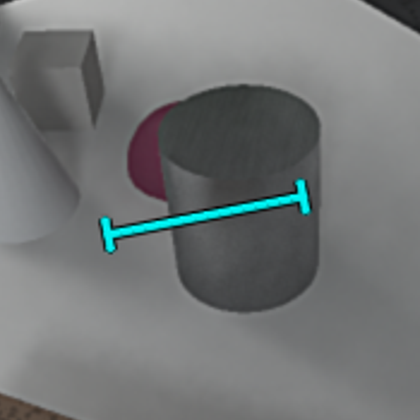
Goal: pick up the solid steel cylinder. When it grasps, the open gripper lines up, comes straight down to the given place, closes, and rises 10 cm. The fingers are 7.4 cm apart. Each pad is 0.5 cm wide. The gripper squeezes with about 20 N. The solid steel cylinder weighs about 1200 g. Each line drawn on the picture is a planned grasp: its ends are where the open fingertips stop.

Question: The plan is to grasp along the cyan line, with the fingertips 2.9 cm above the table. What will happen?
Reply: A finger hits the solid steel cylinder on the way in.
